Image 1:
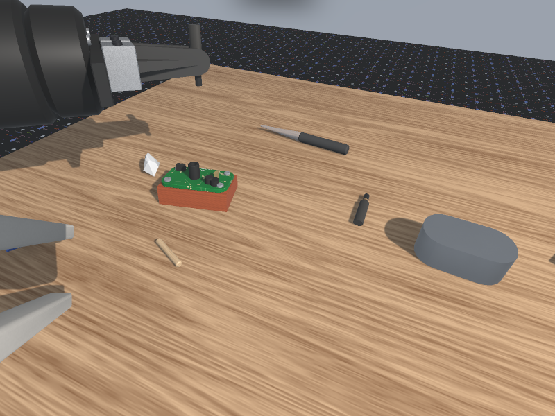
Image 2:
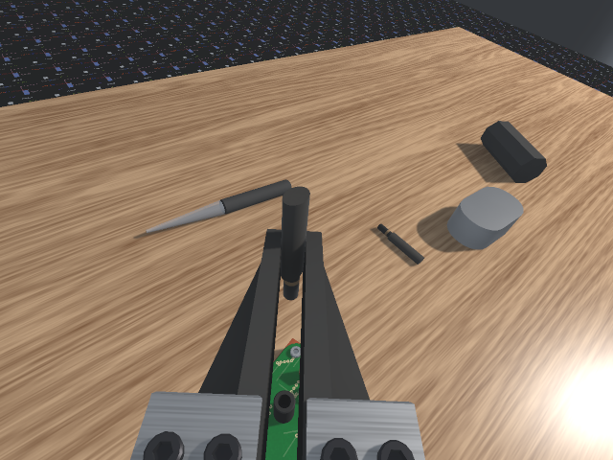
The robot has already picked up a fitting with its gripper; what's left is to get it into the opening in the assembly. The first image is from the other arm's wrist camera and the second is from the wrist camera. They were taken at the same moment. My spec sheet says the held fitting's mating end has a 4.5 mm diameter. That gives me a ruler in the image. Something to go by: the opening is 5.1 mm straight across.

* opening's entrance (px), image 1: [193, 163]
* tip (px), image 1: [198, 85]
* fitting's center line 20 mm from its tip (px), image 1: [196, 53]
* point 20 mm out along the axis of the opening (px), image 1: [191, 139]
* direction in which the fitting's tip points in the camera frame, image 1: [-0.04, 0.84, 0.54]
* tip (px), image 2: [290, 294]
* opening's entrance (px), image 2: [284, 401]
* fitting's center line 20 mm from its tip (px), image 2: [293, 247]
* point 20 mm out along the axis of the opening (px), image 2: [285, 379]
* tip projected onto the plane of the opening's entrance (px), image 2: [285, 378]
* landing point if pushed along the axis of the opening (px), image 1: [204, 162]
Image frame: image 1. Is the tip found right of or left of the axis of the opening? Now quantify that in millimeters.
8.6 mm right
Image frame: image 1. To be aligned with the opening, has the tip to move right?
no
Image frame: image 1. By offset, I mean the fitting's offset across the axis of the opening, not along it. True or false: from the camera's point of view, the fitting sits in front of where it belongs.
False
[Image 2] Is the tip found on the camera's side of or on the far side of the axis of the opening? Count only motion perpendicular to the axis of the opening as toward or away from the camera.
far side
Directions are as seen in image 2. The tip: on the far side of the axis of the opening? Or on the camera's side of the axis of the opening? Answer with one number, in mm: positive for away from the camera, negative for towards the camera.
+8.8
